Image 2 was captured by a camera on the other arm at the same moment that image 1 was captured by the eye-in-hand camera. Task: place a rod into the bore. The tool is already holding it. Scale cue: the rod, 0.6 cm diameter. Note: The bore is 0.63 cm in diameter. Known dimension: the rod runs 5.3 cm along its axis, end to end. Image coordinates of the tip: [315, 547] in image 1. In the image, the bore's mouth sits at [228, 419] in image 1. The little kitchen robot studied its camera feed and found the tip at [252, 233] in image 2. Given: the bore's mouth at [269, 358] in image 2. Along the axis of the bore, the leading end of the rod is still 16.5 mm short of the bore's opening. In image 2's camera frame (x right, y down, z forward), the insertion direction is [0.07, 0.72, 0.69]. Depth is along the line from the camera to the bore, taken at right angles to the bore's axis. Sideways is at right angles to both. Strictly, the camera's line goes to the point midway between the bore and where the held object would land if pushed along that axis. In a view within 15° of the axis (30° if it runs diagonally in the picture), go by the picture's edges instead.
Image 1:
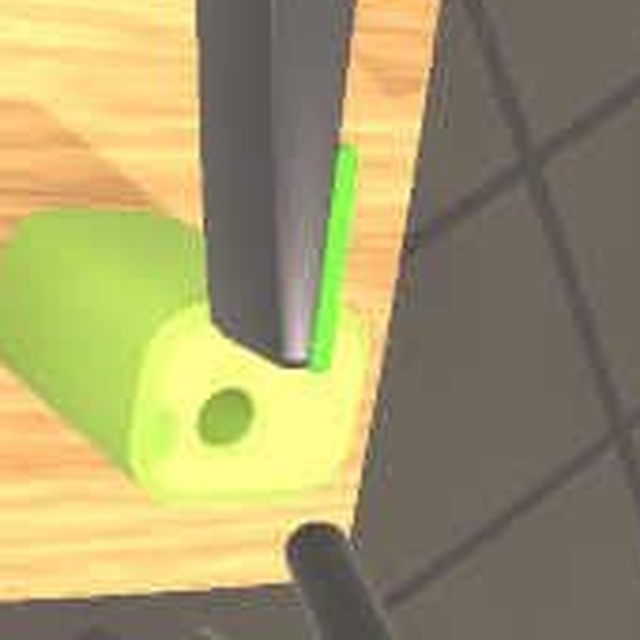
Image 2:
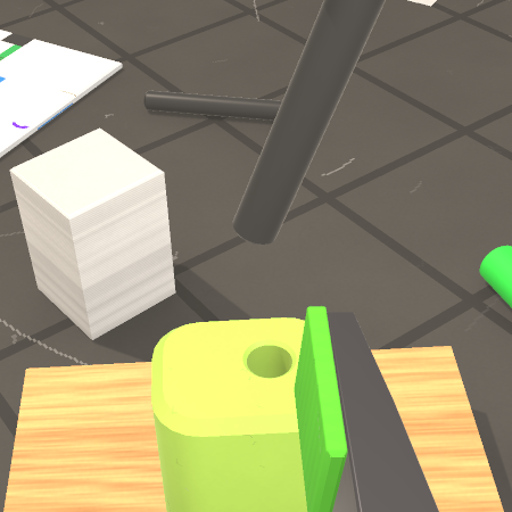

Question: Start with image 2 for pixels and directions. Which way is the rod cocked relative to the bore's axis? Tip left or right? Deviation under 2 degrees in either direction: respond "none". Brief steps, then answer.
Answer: Tip at [252, 233]
30 mm back along its center line: [346, 19]
If it were straight, that would be at [249, 11]
The difference has a component of 96.9 px right
At about 9.41 px/mm, that's 96.9 / 9.41 = 10.3 mm
Its back end leans asin(10.3 / 30) = 20° that way, so its tip points left
So: left
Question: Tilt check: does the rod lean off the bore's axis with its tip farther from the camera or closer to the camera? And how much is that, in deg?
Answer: closer, 2 degrees
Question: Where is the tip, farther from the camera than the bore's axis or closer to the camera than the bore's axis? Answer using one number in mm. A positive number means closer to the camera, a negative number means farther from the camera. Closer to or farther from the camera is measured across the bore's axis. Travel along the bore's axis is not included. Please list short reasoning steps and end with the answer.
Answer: Image 2: tip at [252, 233], bore at [269, 358]
Image 1: tip at [315, 547], bore at [228, 419]
Let g be the gap along the axis, d the offset away from image 2's camera, and s the offset to the right in image 2
s ≈ -2.1 mm
In image 2 it looks 16.3 mm out along the axis: 0.69 g + 0.72 d + 0.01 s = 16.3
In image 1 it looks 5.0 mm across the axis (down is positive): 0.88 d + 0.47 s = 5.0
Solving: g = 16.6 mm, d = 6.8 mm
So: -6.8
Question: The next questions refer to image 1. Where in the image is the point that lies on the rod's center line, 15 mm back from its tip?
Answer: [346, 616]
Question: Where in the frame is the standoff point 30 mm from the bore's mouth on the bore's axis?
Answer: [393, 535]
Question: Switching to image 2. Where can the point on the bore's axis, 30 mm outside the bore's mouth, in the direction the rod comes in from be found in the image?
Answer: [270, 176]
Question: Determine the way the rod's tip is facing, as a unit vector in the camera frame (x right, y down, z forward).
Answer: [-0.28, 0.70, 0.66]
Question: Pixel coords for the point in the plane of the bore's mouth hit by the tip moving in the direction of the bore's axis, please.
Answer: [254, 324]
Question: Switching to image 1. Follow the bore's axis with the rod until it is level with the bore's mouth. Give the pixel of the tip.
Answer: [231, 483]
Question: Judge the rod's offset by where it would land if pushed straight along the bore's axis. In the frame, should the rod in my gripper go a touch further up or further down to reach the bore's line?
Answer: up
